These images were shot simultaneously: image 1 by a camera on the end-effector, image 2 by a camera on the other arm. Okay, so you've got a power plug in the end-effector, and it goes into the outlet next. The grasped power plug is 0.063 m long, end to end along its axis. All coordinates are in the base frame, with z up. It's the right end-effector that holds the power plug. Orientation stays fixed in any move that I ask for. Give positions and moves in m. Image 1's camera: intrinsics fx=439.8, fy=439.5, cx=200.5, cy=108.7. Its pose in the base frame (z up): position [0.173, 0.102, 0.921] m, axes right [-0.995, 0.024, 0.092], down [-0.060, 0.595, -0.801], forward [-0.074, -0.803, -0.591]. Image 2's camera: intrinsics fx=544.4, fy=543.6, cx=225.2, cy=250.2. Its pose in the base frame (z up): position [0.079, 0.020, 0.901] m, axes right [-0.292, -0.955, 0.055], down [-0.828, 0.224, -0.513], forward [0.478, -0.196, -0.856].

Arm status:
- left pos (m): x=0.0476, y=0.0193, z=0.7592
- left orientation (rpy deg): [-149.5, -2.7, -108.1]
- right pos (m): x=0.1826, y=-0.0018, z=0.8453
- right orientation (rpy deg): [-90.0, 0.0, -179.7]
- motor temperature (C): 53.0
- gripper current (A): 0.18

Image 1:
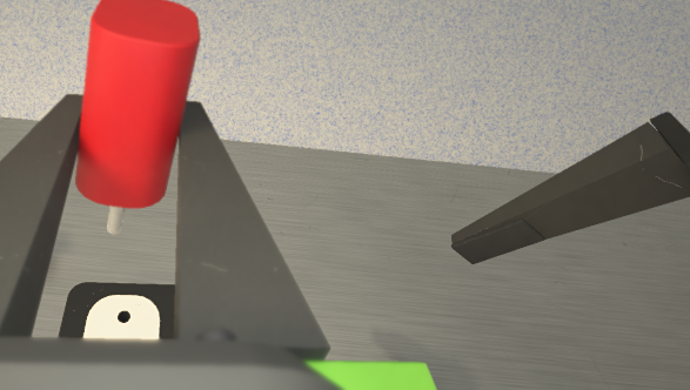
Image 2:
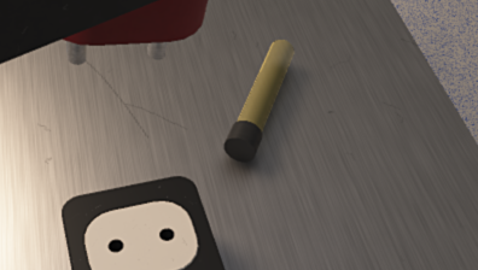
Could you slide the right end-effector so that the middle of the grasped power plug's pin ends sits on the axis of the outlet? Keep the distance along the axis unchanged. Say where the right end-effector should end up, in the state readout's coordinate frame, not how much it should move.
x=0.1826, y=-0.0012, z=0.8453
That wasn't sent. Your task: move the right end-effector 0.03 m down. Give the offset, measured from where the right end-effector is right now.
x=0.0000, y=0.0000, z=-0.0300
